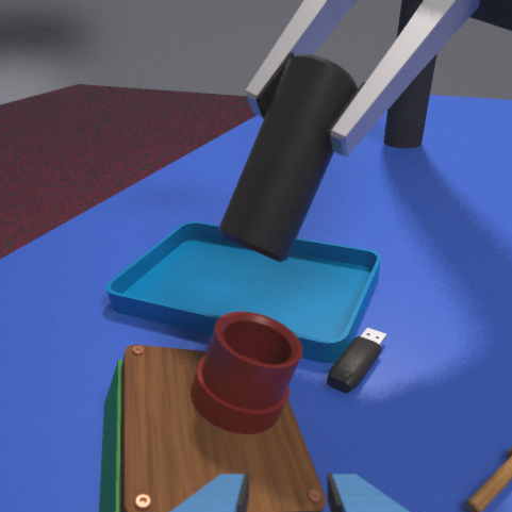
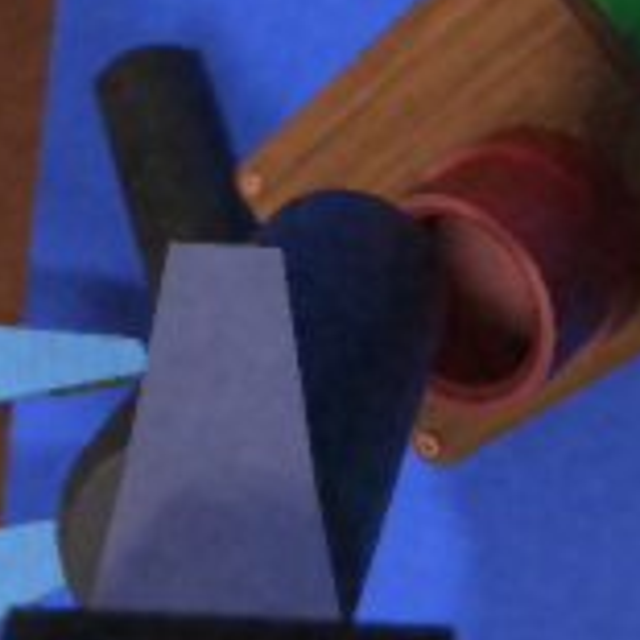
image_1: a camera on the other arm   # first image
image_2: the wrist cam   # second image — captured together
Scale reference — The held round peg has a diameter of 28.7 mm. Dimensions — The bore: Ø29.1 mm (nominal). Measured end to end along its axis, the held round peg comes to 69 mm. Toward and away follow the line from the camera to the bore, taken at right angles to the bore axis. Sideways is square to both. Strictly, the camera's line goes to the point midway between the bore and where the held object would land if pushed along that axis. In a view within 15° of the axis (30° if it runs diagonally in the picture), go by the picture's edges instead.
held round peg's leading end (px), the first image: [250, 249]
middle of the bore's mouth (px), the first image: [259, 337]
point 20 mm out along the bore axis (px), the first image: [275, 296]
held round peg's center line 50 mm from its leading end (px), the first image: [303, 125]
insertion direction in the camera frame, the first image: [-0.32, 0.81, 0.49]
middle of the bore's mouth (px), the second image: [447, 305]
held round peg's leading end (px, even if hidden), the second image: [347, 283]
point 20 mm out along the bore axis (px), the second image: [380, 355]
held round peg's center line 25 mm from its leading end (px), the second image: [307, 359]
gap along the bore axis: 31.7 mm
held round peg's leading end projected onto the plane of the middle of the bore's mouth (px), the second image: [459, 210]
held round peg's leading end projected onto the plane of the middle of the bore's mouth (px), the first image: [228, 316]
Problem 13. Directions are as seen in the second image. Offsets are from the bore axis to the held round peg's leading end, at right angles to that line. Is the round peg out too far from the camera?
No
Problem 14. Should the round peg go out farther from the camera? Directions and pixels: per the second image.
Yes
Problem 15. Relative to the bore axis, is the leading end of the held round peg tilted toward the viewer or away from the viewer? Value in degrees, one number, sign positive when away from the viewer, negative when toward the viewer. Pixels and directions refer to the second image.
+20
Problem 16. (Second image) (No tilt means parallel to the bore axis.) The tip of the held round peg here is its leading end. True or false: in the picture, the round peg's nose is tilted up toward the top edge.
True
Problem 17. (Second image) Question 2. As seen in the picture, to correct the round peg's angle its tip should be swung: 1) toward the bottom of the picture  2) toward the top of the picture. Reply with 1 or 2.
1
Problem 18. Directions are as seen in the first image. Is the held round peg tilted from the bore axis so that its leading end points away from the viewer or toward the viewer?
toward
